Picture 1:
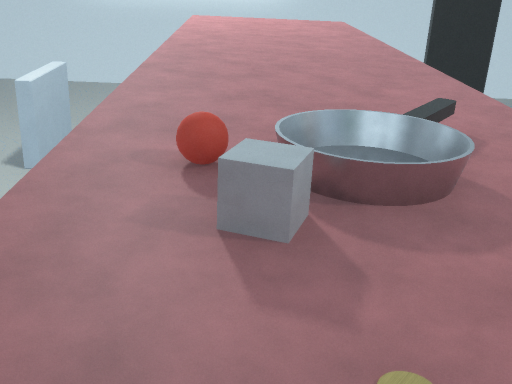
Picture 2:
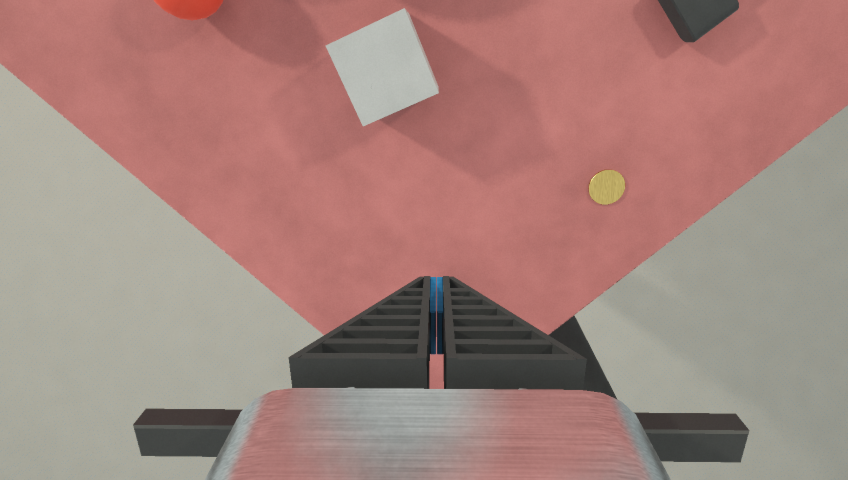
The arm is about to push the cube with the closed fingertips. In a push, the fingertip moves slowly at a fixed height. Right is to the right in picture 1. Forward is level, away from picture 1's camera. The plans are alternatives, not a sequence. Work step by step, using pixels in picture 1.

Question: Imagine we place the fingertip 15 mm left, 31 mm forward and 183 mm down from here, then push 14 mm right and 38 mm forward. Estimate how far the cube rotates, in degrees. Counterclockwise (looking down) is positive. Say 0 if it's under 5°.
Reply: Center of mass: (266, 188)
Path: (209, 208) to (234, 186)
Looking along the push, its line passes 20 mm left of the center of mass.
Pushing on the left turns it clockwise.
Answer: -32

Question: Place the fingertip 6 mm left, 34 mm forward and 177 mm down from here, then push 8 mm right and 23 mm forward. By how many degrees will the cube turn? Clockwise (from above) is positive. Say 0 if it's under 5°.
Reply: Center of mass: (266, 188)
Path: (224, 197) to (239, 184)
Looking along the push, its line passes 13 mm left of the center of mass.
Pushing on the left turns it clockwise.
Answer: 24

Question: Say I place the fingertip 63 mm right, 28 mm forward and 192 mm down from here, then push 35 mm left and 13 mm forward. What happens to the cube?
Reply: Center of mass: (266, 188)
Path: (336, 228) to (277, 217)
Looking along the push, its line passes 22 mm left of the center of mass.
Pushing on the left turns it clockwise.
Answer: It slides, and turns clockwise by about 30° (seen from above).
